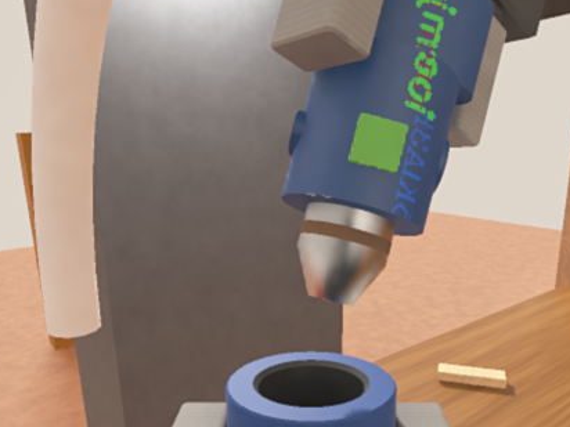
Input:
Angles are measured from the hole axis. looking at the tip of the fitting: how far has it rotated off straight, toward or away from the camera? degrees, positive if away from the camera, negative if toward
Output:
-15°

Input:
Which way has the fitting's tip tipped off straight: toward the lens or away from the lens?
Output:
Toward the lens, by 15°.

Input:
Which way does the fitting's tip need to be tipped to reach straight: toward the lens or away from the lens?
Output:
Away from the lens, by 15°.

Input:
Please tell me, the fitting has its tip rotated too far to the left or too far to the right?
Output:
Too far to the left.

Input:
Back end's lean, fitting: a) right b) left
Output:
a

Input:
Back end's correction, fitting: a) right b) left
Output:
b

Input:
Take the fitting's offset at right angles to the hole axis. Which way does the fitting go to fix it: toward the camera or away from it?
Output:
Toward the camera, 6 mm.

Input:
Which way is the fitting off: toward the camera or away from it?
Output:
Away from the camera, 6 mm.

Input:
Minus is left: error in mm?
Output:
3 mm

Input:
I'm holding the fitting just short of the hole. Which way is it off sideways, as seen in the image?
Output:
Right.

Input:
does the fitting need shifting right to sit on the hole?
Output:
no
